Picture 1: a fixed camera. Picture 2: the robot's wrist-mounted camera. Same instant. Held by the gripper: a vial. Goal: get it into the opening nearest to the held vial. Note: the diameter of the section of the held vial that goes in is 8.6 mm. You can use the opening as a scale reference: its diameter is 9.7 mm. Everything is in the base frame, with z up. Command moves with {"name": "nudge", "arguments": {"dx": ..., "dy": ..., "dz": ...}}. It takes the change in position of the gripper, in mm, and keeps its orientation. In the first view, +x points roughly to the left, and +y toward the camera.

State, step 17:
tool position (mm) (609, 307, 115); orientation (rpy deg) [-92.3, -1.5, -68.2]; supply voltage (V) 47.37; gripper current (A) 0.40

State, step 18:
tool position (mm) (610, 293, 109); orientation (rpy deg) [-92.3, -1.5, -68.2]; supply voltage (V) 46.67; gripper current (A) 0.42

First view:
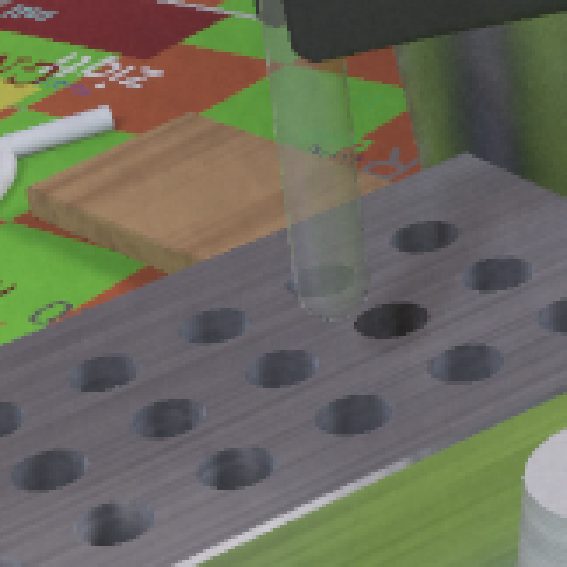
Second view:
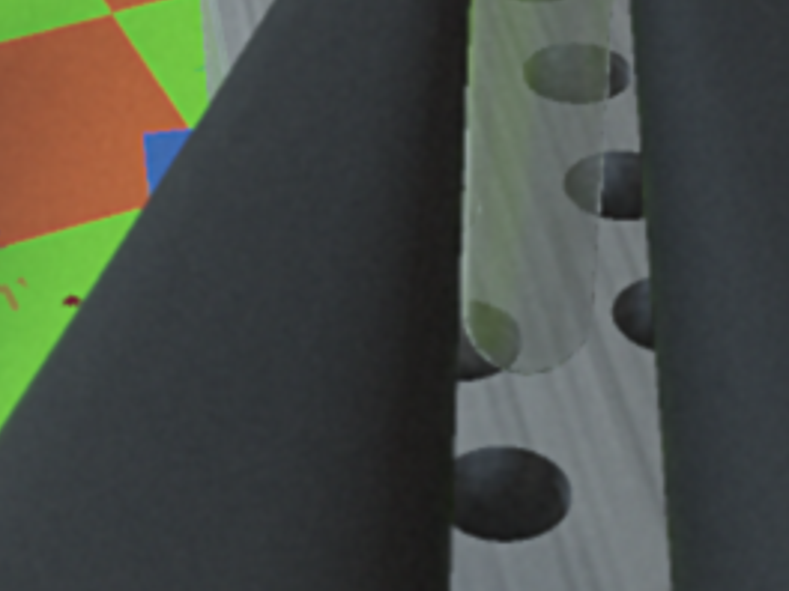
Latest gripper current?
0.42 A
